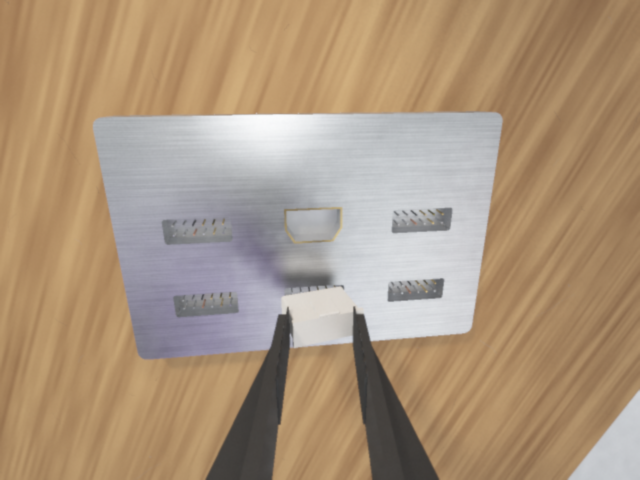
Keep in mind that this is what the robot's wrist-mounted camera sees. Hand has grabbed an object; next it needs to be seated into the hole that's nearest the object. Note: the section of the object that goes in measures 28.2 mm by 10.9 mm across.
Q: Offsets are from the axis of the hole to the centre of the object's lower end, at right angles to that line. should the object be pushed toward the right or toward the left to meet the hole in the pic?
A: toward the right

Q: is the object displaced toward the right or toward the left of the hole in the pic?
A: toward the left

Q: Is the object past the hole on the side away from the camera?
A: No

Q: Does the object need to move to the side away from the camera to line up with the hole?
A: Yes

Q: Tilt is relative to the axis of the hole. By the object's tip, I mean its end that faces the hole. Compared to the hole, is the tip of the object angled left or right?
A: Left.

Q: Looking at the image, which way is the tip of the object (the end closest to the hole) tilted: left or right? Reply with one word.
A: left

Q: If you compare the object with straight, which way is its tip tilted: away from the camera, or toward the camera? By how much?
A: Toward the camera, 3.0 degrees

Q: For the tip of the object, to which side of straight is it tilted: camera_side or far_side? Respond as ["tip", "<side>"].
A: ["tip", "camera_side"]

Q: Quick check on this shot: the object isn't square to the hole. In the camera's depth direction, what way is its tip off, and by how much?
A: Toward the camera, 3.0°
